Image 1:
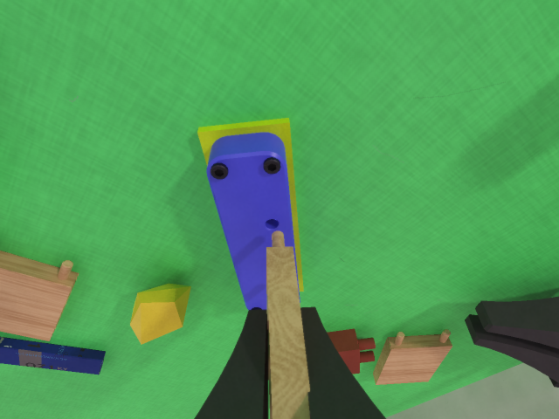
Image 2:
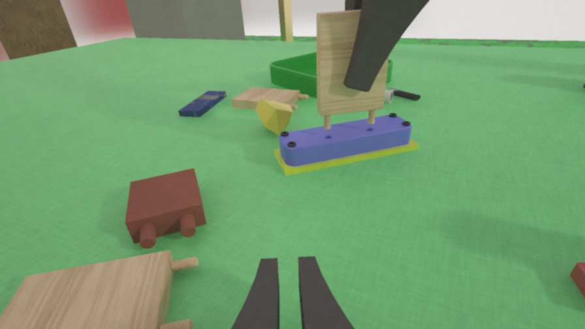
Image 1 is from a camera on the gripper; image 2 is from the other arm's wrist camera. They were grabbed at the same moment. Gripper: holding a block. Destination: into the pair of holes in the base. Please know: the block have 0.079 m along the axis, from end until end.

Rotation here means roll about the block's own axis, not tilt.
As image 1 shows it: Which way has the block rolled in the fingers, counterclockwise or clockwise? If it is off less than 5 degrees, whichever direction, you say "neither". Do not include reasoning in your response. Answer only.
neither
